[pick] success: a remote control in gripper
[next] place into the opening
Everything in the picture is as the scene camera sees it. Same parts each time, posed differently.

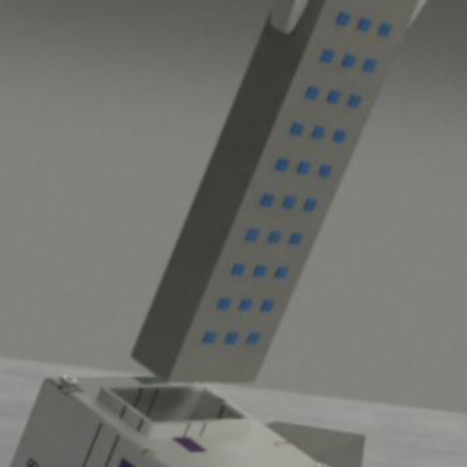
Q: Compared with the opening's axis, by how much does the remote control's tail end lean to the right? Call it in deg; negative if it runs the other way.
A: 0
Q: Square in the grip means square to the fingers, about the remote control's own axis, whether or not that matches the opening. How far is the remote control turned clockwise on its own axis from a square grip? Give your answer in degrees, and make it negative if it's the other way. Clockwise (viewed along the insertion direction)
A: 0
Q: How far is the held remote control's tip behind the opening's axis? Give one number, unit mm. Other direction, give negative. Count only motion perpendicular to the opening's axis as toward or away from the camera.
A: 0.0
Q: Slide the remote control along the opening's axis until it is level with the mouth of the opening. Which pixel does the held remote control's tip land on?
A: (179, 403)
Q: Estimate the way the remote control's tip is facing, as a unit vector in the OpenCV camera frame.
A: [-0.37, 0.88, 0.29]

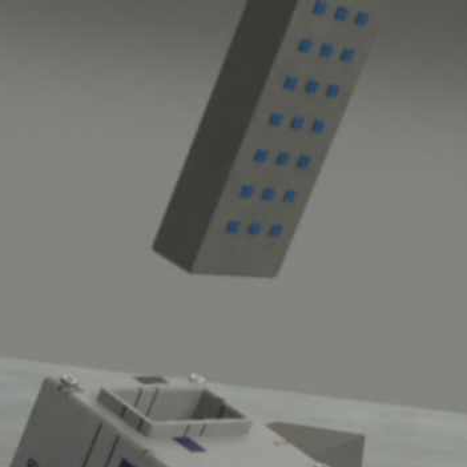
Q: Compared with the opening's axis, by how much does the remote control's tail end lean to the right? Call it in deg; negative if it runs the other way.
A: -1
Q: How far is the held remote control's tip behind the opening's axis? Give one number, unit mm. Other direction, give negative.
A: -2.5
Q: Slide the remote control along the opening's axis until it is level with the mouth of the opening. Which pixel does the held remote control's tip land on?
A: (159, 397)
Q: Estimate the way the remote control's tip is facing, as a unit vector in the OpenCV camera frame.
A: [-0.36, 0.89, 0.28]

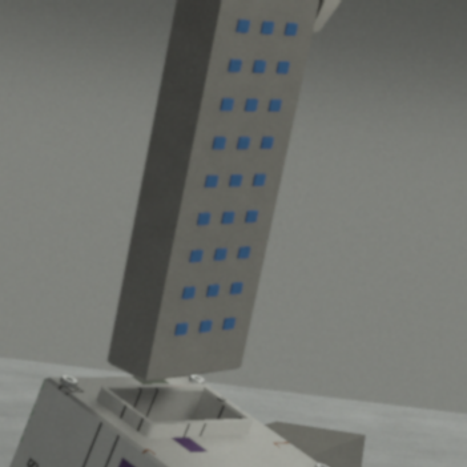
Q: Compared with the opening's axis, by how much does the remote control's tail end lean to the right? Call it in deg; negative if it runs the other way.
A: -11
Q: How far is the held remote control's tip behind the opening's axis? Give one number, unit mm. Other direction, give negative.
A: -6.6
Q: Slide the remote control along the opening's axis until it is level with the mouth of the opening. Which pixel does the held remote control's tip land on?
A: (159, 402)
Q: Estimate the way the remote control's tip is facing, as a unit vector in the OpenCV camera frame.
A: [-0.20, 0.94, 0.28]

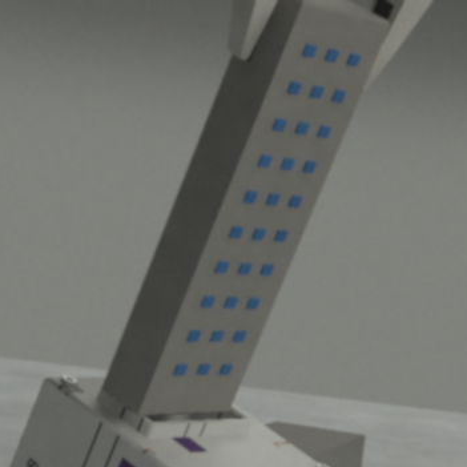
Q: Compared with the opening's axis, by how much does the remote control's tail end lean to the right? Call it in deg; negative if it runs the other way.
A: -1
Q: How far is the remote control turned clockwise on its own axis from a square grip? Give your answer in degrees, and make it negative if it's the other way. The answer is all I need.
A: -8
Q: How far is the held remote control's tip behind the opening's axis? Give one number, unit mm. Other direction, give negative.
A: -5.4
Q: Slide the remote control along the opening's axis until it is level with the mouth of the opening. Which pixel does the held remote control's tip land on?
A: (165, 403)
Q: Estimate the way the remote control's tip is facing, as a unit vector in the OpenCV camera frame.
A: [-0.36, 0.89, 0.29]

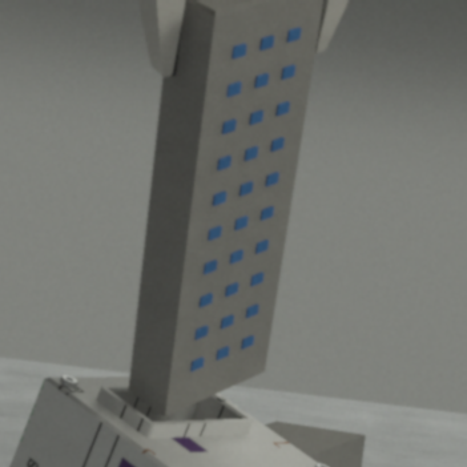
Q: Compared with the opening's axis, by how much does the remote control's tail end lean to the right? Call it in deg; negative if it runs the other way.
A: -12
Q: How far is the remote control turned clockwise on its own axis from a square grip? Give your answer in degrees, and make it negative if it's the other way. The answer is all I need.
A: -12
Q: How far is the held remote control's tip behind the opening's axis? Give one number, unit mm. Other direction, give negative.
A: 1.1
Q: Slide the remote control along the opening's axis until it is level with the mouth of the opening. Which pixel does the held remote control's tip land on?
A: (187, 405)
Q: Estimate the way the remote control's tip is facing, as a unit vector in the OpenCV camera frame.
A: [-0.11, 0.83, 0.54]
